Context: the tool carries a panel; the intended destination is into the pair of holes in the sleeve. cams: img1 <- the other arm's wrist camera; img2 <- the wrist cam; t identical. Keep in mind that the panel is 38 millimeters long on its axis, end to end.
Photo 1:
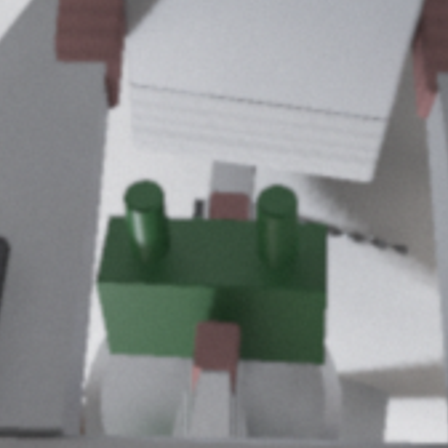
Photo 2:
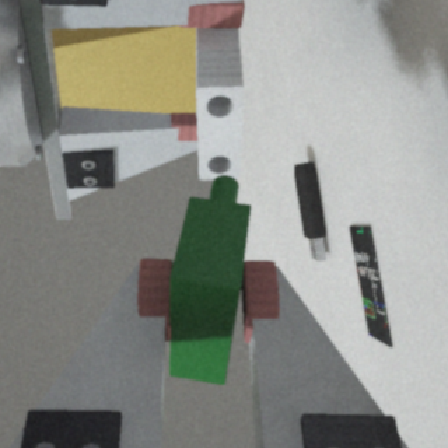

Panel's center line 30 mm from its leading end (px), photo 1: (218, 301)
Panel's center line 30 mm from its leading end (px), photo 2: (206, 307)
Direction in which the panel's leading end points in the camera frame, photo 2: [0.17, -0.72, 0.68]
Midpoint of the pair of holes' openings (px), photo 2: (219, 137)
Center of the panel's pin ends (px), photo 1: (210, 196)
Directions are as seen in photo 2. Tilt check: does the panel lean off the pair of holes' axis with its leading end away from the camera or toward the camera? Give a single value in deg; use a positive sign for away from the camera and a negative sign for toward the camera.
6
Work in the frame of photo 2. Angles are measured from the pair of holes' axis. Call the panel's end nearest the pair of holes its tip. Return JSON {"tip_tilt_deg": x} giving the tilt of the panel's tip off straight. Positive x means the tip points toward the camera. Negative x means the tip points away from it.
{"tip_tilt_deg": -6}
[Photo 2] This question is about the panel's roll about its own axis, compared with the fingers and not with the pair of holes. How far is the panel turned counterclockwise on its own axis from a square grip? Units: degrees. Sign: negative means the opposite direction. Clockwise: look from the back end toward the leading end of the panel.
0
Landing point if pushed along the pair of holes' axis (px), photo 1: (213, 120)
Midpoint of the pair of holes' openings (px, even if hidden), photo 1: (256, 127)
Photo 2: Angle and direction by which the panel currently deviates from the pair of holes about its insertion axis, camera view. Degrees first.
3° clockwise
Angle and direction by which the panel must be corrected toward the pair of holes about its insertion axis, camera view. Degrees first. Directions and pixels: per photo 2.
3° counterclockwise
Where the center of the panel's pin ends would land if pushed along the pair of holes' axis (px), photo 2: (220, 153)
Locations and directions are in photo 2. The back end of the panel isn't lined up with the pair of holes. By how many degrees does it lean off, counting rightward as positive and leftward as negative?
-9°
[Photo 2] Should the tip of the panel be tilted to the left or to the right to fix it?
The tip should be tilted to the left.
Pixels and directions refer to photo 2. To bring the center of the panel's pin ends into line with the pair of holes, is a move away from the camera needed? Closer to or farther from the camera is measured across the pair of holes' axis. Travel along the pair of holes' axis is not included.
No
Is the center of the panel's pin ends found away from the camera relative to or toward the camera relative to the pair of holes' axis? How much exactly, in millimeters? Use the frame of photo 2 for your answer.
Away, 6.2 mm
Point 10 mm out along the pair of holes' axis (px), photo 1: (252, 162)
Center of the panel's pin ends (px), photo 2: (222, 214)
